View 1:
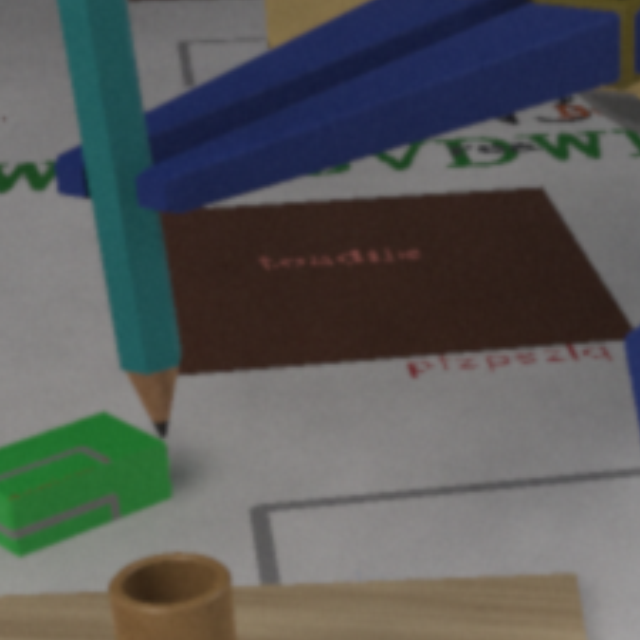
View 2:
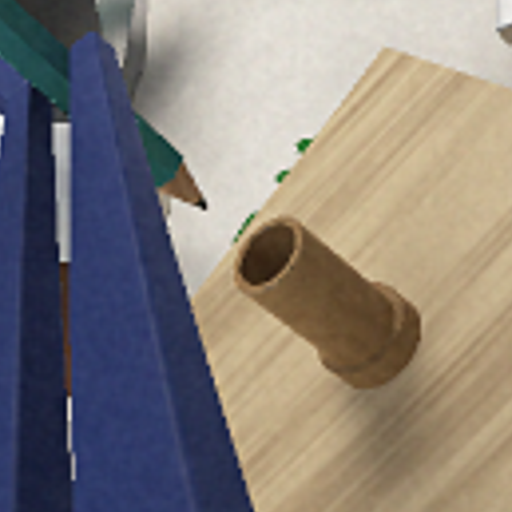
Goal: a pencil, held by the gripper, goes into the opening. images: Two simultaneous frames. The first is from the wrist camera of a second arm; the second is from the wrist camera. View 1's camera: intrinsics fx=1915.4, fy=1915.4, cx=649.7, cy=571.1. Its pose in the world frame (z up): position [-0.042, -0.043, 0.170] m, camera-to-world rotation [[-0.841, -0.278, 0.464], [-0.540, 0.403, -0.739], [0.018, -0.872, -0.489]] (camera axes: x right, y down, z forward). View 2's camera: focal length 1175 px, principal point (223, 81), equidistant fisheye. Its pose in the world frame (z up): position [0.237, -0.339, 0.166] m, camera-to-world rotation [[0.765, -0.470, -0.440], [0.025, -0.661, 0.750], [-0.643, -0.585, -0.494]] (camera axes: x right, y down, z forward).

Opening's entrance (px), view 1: (169, 579)
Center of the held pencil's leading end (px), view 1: (163, 436)
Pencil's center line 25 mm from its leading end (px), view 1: (134, 261)
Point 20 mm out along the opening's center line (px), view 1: (154, 448)
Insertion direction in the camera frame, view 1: [-0.02, 0.87, 0.49]
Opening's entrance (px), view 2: (266, 253)
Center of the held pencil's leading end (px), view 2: (206, 208)
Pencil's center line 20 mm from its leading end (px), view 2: (127, 137)
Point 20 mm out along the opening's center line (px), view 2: (194, 194)
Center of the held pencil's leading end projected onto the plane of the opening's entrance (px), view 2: (278, 265)
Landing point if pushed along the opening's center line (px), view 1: (178, 562)
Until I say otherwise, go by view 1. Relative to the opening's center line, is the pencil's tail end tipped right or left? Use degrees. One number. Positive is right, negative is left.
-2
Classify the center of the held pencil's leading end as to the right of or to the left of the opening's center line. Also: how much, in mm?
1.4 mm right
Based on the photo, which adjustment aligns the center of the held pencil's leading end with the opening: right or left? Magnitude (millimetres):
1.4 mm left
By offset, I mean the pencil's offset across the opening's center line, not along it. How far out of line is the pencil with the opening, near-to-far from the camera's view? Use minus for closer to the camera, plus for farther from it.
+4.7 mm
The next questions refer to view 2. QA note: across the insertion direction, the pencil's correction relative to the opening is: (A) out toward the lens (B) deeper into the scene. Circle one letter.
B
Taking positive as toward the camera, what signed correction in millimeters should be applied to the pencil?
-4.9 mm
